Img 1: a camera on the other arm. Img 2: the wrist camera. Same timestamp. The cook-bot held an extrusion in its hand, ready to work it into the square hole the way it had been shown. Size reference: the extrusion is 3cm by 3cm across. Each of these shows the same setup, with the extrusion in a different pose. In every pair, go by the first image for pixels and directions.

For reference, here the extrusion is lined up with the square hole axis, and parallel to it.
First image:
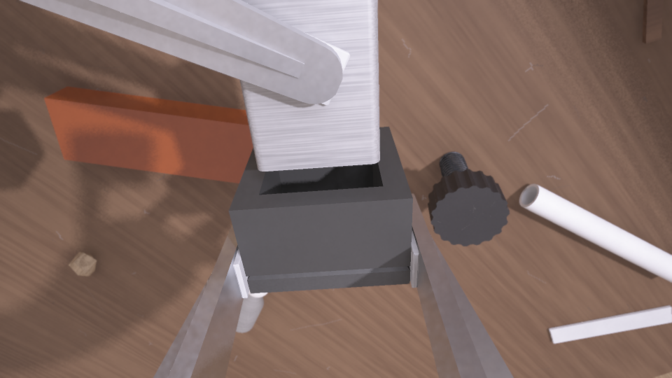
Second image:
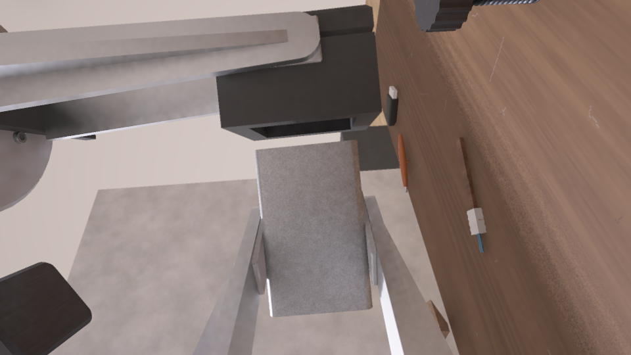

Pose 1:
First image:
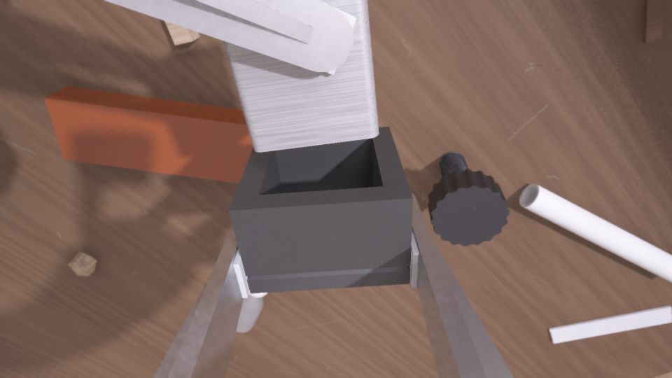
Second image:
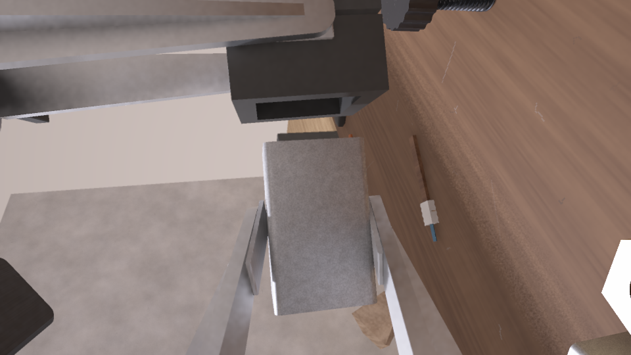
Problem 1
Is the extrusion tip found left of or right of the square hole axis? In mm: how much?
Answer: 0 mm
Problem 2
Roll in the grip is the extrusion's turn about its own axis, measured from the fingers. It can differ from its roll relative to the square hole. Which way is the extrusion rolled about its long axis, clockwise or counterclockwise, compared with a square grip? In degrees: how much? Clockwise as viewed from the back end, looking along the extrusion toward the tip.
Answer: clockwise, 11 deg
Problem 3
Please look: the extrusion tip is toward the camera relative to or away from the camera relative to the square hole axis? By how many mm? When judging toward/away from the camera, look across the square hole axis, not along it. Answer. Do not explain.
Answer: 0 mm
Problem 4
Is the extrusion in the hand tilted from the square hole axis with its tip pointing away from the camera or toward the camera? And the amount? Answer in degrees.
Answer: away, 1 deg
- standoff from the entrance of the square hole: 12 mm

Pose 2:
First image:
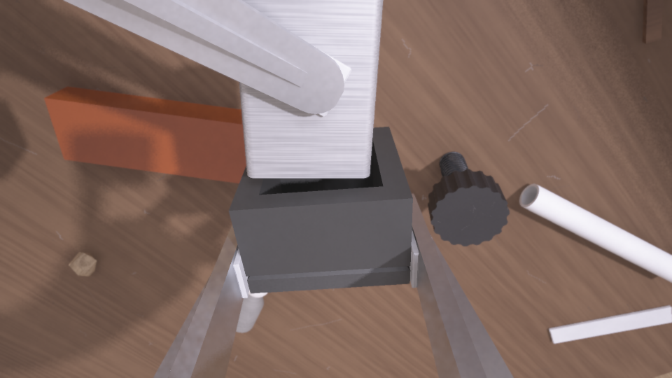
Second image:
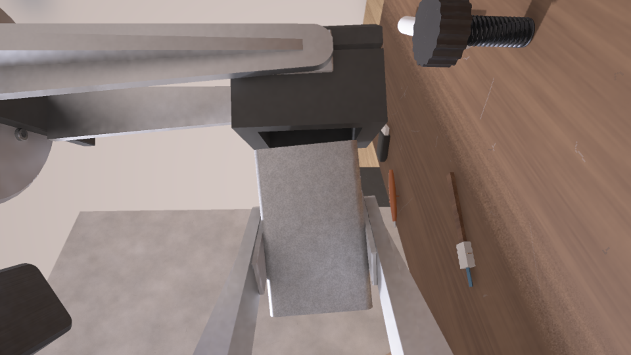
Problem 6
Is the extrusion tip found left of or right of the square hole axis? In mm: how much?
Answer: left, 3 mm
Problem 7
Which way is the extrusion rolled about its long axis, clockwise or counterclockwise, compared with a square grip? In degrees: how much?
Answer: 0 deg
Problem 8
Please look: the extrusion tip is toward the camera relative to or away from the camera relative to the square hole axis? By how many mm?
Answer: toward, 1 mm
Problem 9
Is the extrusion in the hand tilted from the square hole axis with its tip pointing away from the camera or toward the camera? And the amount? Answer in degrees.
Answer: toward, 3 deg
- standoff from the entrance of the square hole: 3 mm

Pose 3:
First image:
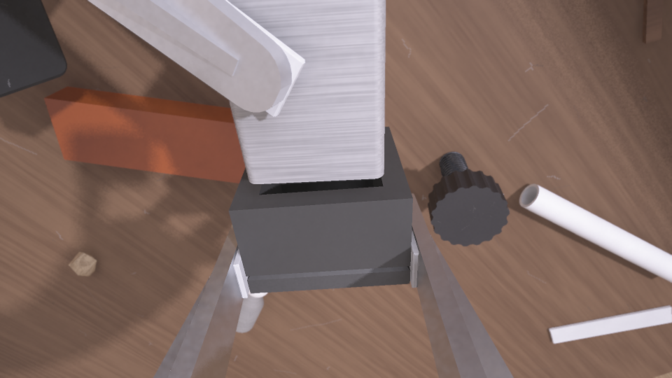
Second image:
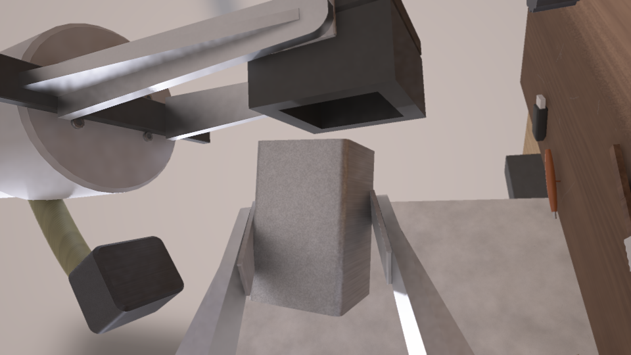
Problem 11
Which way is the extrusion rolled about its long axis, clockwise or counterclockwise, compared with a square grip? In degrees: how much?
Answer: counterclockwise, 22 deg
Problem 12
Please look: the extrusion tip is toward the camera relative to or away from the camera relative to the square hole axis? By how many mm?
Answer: toward, 10 mm
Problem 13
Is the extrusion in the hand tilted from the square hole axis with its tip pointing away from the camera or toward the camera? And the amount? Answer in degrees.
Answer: away, 6 deg
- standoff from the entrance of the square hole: 9 mm
